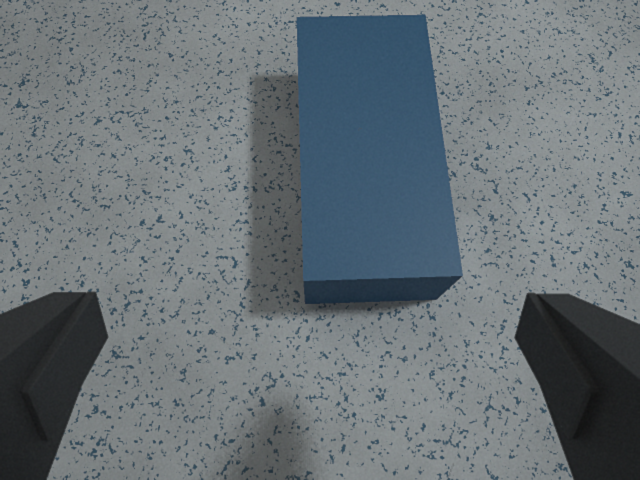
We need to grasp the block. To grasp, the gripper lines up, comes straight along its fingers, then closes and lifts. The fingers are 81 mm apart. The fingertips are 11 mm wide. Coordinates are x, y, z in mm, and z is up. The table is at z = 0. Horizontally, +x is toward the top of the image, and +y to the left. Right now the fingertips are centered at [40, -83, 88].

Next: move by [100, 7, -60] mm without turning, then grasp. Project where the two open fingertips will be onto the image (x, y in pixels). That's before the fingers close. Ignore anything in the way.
[188, 84] and [399, 86]

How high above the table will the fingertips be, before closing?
28 mm

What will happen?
A finger hits the block on the way in.
